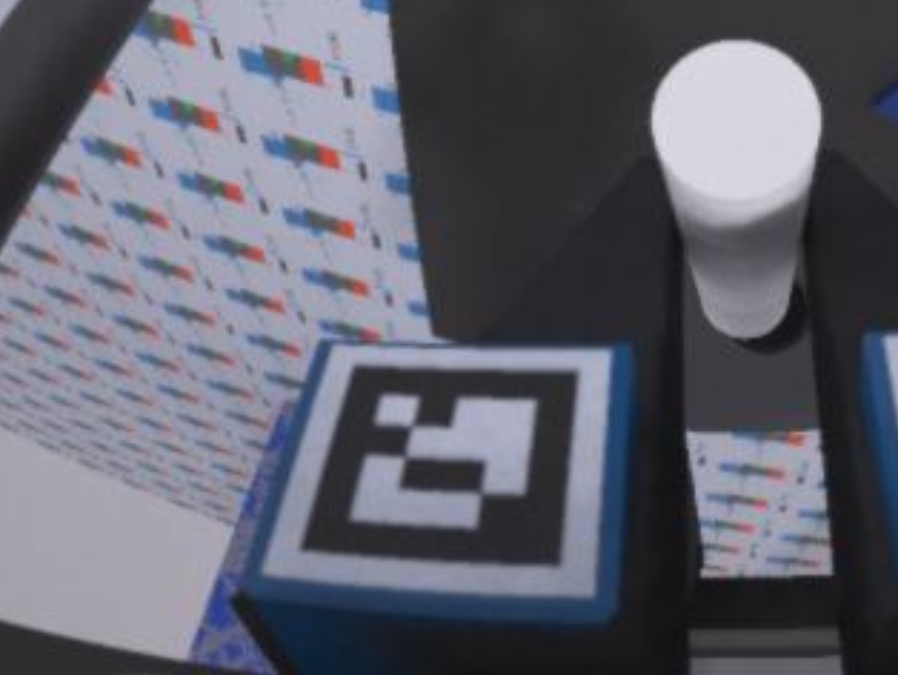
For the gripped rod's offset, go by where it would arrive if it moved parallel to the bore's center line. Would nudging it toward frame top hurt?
No
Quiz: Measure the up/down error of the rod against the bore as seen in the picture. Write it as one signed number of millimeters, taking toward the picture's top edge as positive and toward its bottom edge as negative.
-2.6 mm
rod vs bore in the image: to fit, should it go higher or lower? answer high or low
high
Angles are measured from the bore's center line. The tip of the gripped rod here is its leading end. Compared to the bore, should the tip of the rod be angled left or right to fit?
Right.
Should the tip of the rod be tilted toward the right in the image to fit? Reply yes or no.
yes
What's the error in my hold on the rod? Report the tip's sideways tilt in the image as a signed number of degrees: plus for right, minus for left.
-6°
